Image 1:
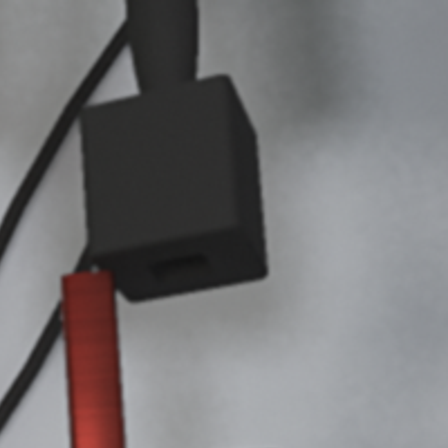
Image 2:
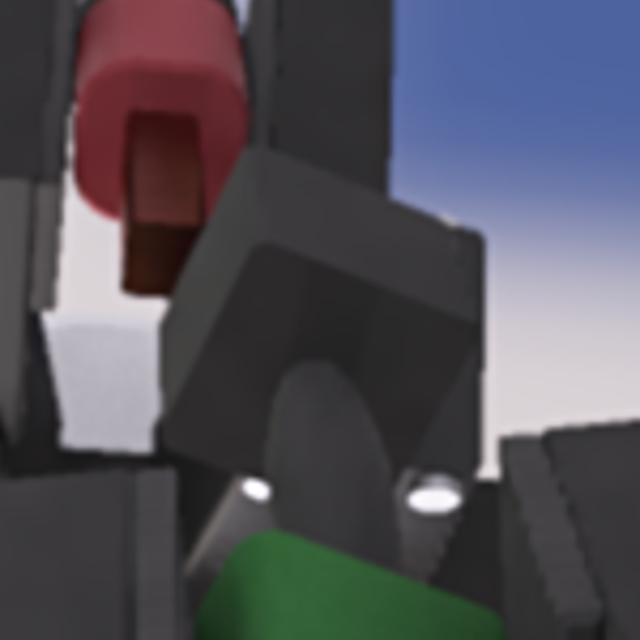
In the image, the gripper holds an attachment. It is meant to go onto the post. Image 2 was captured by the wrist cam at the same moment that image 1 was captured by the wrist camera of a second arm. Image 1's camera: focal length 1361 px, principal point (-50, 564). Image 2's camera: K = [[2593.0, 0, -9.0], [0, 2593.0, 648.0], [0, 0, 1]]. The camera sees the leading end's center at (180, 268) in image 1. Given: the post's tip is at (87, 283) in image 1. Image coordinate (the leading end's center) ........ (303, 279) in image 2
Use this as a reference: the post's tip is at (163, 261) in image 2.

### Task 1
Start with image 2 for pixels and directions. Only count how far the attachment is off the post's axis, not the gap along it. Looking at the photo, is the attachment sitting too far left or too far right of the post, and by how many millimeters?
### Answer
Too far right, 9.3 mm

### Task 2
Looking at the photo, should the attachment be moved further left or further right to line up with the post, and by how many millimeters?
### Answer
Further left, 9.3 mm

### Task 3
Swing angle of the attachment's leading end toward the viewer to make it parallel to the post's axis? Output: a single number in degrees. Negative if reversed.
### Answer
-2

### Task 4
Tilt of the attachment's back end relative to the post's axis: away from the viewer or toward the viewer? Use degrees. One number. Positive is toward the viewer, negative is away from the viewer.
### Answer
-2

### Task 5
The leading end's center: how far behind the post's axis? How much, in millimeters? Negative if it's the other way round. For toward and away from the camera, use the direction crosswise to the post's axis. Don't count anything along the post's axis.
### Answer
2.1

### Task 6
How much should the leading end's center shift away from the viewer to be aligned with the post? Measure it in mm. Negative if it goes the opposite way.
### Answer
-2.1

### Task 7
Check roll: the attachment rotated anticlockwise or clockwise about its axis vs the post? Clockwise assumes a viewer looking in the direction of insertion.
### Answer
clockwise

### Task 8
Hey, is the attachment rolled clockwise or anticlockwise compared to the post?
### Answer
clockwise

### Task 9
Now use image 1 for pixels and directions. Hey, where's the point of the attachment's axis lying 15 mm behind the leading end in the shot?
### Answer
(170, 132)

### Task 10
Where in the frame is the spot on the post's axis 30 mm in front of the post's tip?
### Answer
(71, 23)

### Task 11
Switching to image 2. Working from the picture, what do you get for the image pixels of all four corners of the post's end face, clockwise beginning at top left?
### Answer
(126, 219), (208, 226), (199, 302), (118, 296)

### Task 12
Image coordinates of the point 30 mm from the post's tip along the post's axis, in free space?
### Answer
(170, 456)

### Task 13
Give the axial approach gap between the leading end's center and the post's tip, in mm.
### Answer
0.8

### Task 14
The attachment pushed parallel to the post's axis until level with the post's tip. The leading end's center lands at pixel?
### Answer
(302, 275)

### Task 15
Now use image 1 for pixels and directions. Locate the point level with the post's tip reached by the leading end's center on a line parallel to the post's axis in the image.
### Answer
(181, 275)
